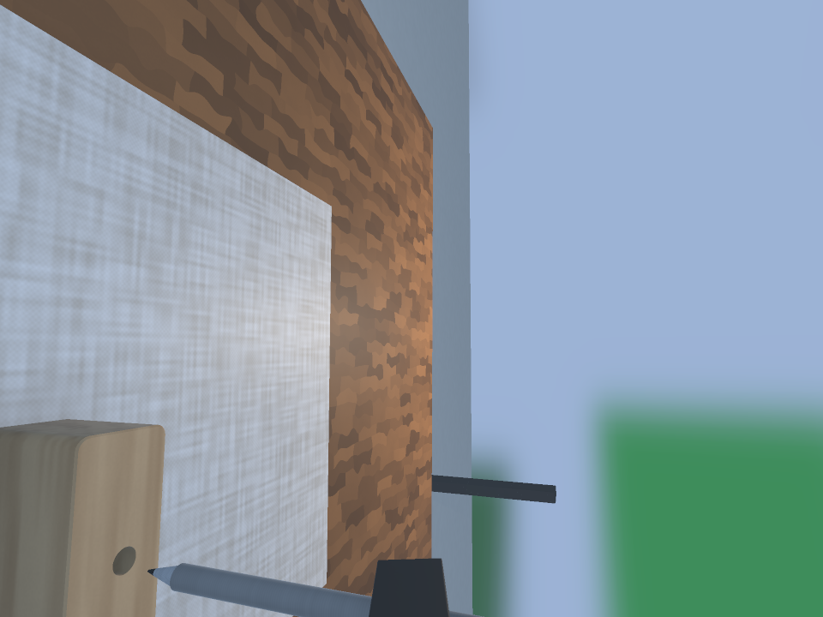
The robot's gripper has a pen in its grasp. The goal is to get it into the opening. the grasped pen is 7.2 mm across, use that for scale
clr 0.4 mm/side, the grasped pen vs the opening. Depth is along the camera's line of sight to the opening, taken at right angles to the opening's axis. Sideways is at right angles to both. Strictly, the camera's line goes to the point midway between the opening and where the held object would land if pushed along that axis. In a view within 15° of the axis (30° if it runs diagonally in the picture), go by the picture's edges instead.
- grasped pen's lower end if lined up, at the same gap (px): (150, 565)
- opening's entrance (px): (124, 560)
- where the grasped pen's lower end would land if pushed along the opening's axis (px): (122, 565)
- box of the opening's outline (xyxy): [112, 546, 136, 575]
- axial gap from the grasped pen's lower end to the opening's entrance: 10.2 mm
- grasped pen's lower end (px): (148, 570)
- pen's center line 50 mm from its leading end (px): (293, 598)
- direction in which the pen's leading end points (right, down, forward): [-0.95, 0.03, 0.32]
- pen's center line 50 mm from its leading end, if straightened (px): (293, 598)
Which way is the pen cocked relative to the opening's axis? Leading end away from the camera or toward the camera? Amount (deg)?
0 degrees
